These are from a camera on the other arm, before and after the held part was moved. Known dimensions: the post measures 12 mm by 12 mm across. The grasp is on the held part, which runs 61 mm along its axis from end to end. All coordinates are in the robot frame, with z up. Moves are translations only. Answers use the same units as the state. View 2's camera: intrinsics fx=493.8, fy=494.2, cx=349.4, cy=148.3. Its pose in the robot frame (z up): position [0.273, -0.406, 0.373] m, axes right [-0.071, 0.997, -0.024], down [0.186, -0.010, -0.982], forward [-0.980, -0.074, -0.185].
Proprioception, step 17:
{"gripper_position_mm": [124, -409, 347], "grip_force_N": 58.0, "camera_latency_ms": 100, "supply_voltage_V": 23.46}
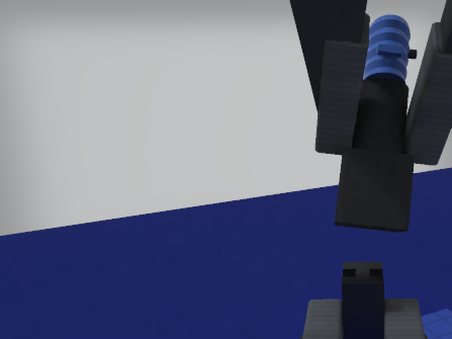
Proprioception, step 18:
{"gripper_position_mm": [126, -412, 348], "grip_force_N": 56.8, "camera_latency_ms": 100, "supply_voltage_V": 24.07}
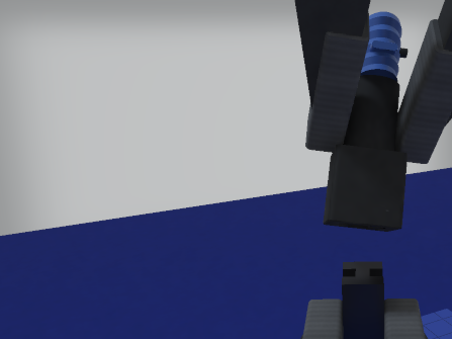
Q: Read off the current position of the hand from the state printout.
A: [126, -412, 348]
